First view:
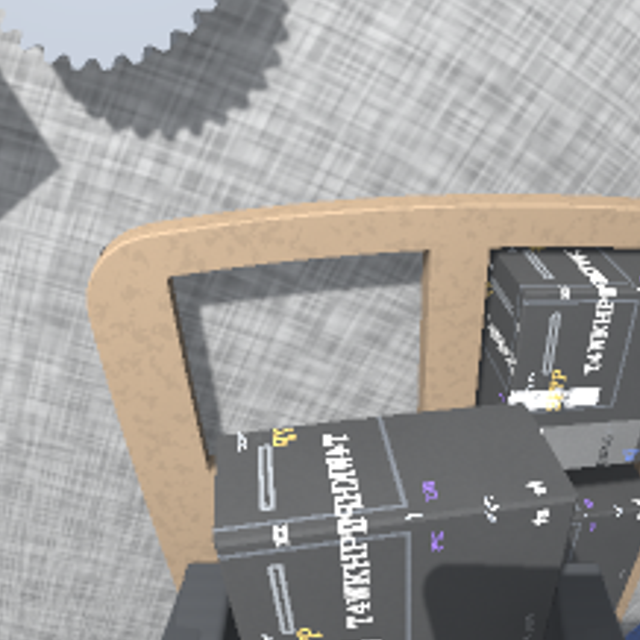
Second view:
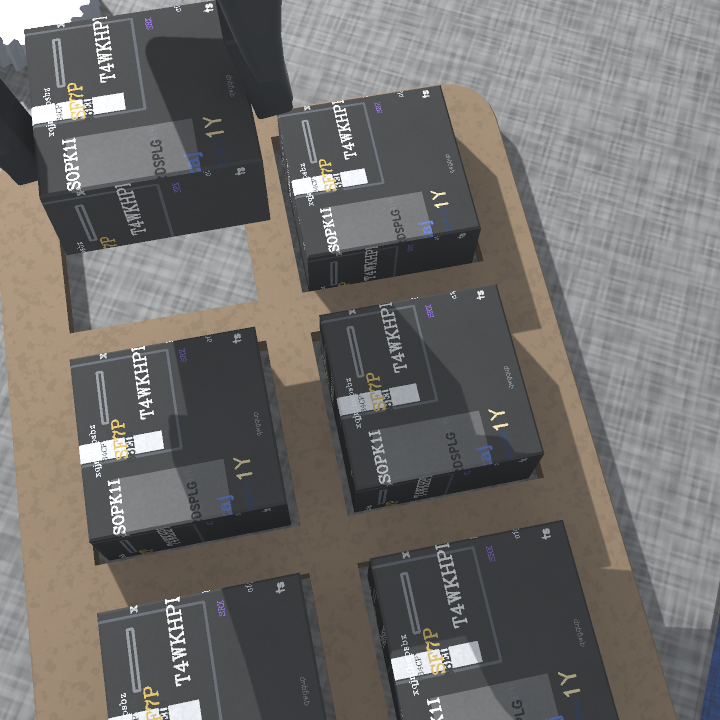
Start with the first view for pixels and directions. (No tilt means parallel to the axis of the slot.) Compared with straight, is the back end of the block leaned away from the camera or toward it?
Toward the camera

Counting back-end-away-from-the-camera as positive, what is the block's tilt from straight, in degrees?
-4 degrees

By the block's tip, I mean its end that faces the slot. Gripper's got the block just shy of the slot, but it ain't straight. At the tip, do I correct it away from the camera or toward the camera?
Toward

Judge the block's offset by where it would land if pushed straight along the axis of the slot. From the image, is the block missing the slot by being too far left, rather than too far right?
No

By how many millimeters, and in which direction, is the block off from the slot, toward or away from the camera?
5.0 mm away from the camera
